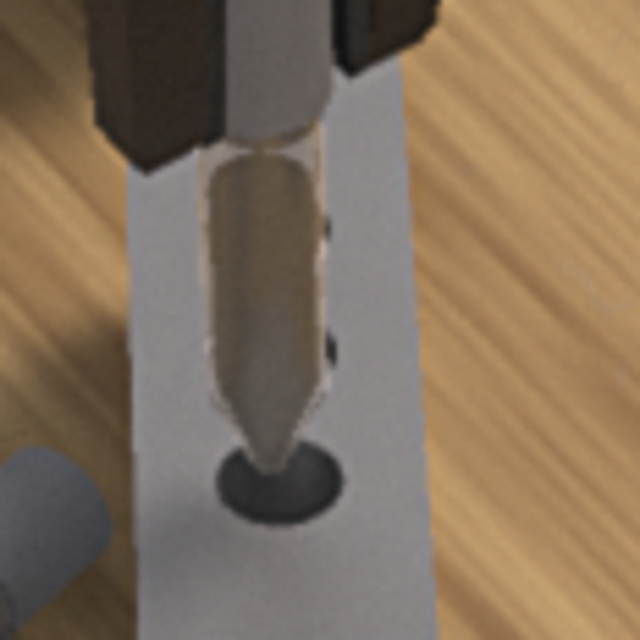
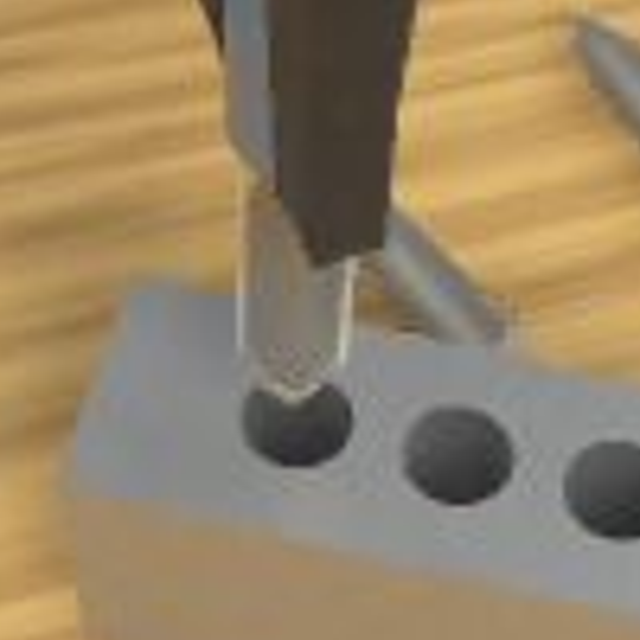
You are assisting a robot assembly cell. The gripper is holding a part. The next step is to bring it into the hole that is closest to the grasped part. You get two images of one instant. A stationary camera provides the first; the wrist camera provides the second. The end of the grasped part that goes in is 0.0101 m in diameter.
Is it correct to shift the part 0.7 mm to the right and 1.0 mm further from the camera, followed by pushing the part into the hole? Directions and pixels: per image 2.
No. That move goes the wrong way. Shift the part 0.7 mm to the right and 1.0 mm nearer to the camera. Then push it straight in.
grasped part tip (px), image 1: (269, 463)
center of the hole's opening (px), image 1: (279, 481)
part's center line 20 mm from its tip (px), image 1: (264, 287)
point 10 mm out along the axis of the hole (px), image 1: (277, 395)
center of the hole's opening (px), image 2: (296, 418)
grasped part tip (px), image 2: (290, 394)
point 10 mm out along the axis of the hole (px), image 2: (299, 364)
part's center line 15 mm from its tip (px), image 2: (294, 308)
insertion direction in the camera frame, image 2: [-0.06, 0.65, 0.76]
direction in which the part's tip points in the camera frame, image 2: [-0.06, 0.65, 0.76]
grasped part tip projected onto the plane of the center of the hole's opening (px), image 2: (290, 409)
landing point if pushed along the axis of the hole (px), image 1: (270, 489)
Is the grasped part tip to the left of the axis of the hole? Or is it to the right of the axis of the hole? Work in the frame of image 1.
left
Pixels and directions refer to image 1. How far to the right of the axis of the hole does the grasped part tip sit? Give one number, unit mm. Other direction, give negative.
-0.8
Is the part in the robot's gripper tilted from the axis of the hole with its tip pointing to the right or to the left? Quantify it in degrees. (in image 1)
0°
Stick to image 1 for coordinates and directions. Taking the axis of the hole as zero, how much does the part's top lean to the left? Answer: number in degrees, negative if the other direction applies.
0
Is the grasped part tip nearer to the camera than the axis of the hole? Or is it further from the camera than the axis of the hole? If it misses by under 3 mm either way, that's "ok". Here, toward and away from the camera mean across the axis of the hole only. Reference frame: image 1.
ok
